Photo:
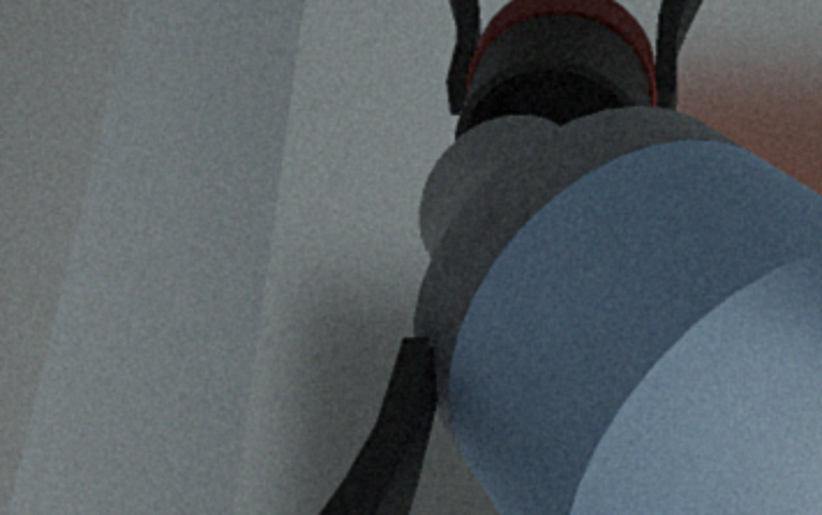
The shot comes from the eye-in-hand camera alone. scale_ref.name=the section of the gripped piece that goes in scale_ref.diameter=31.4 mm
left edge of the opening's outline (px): [464, 134]
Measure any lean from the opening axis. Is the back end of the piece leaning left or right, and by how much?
Right, 31.9°
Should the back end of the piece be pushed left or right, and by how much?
Left, 31.9°
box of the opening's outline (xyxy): [463, 70, 640, 228]
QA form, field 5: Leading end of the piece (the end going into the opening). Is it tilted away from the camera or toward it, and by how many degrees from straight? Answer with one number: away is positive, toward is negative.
7.7°
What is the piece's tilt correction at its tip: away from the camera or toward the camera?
The tip needs 7.7° toward the camera.
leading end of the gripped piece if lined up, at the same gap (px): [544, 200]
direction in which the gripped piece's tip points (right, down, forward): [-0.50, -0.40, 0.76]
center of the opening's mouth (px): [552, 152]
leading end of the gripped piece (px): [501, 197]
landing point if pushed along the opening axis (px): [513, 149]
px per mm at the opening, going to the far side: 4.8
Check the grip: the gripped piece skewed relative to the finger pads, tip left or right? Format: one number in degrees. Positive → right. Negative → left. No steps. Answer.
-31.8
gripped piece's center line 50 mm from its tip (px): [666, 357]
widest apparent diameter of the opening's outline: 178 px
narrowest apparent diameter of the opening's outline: 157 px
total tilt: 32.7°
